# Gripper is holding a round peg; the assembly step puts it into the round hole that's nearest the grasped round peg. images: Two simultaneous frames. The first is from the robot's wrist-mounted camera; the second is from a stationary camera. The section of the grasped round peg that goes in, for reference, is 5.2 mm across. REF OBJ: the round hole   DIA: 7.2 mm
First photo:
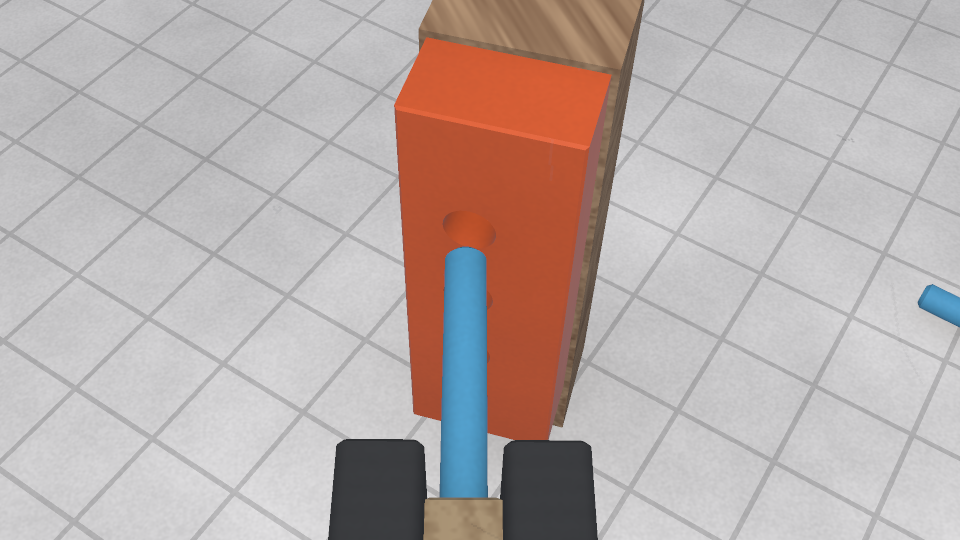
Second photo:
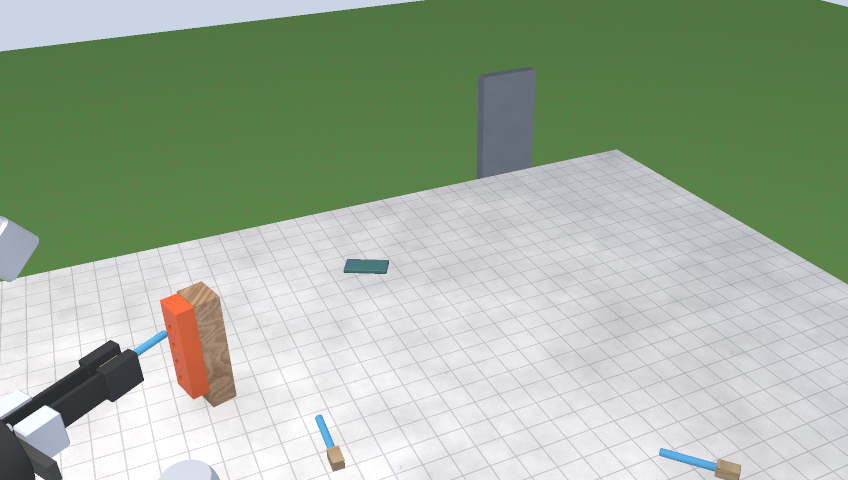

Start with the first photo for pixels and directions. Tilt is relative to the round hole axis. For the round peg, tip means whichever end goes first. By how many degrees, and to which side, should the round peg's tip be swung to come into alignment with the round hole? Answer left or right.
16 degrees, right
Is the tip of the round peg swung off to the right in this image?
No.
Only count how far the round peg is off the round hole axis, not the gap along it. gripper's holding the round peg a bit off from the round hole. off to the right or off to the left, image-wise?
to the right
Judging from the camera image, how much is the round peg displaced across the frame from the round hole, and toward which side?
0.7 mm toward the right
